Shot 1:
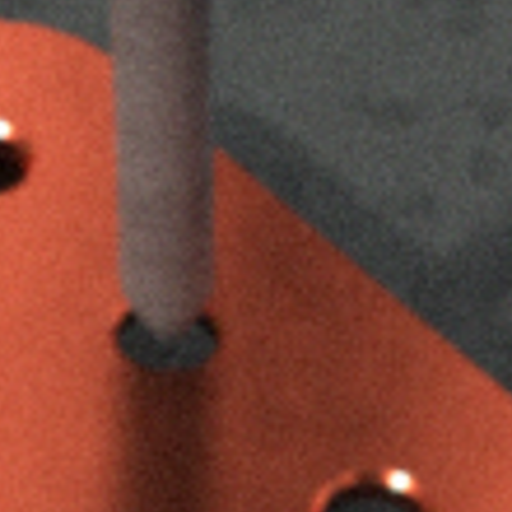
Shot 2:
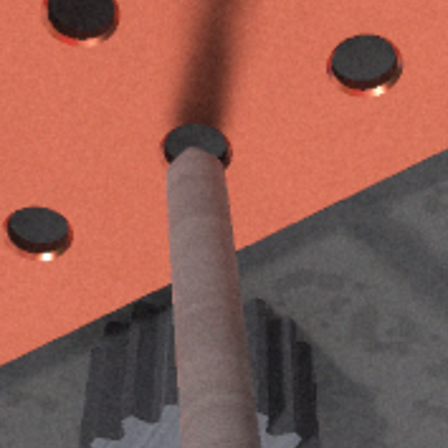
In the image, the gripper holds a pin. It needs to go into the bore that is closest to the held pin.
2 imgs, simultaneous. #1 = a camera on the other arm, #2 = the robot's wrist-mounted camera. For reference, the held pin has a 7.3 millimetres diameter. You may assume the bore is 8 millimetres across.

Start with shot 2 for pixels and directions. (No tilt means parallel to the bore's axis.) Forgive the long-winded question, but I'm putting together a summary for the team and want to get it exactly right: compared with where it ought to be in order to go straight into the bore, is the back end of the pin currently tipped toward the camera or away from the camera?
Toward
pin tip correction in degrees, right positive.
5
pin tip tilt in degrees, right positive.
-5
